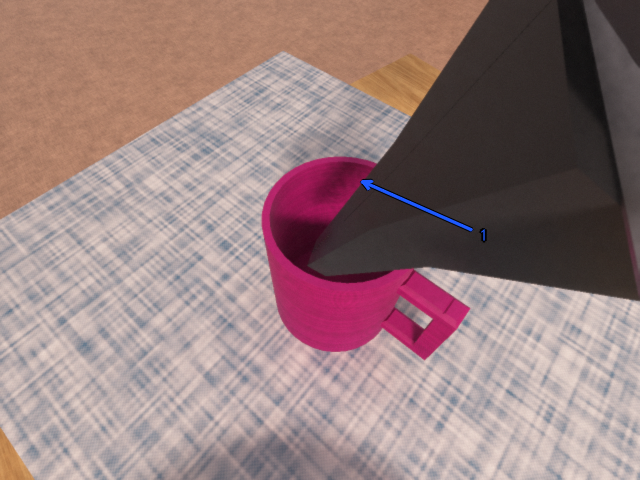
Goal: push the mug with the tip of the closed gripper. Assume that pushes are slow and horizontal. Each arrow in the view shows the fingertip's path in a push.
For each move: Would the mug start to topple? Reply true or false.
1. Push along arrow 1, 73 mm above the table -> false
